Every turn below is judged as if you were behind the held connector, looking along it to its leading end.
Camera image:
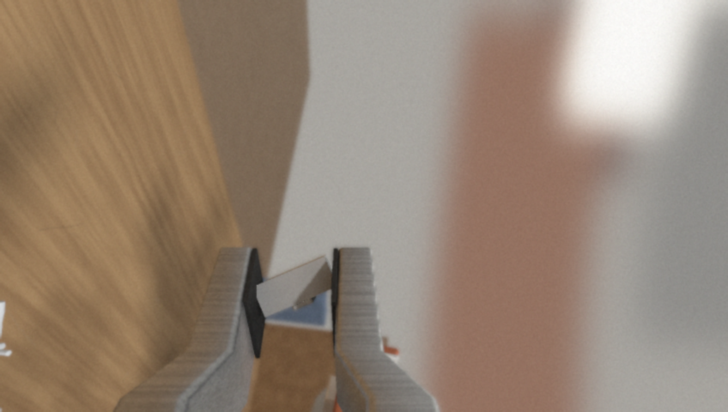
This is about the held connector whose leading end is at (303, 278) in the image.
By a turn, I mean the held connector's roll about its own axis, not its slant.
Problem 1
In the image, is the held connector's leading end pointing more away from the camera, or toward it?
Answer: away
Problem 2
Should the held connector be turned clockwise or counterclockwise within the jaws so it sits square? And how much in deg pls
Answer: clockwise, 23°
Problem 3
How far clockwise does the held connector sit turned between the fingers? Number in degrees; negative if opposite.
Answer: -23
